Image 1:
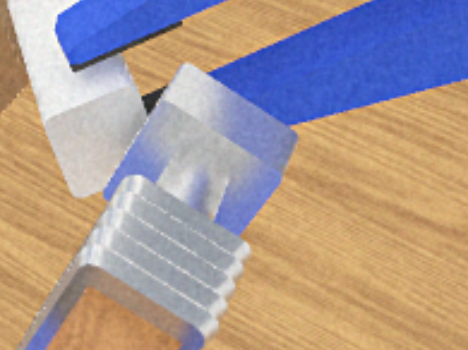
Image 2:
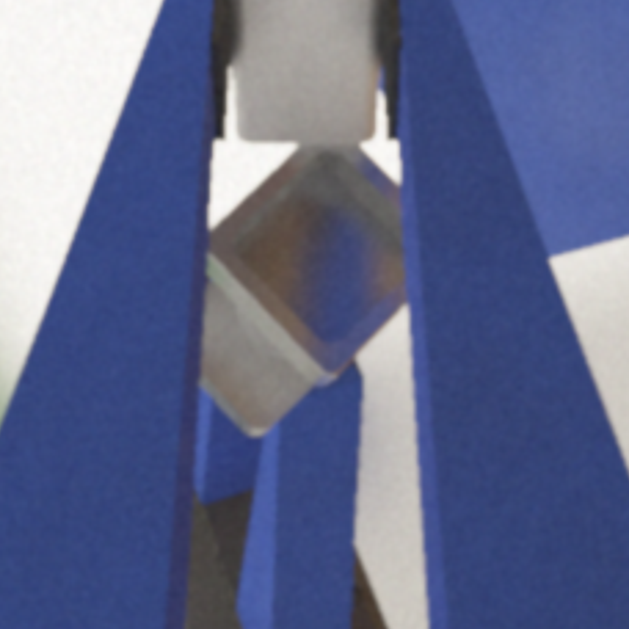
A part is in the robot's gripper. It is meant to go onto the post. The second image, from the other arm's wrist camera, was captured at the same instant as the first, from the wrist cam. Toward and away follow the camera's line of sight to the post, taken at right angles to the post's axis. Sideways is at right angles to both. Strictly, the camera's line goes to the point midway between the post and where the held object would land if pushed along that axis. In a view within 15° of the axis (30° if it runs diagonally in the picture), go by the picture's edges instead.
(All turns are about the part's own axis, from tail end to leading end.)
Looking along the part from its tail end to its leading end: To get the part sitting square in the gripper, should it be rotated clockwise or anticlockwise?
anticlockwise
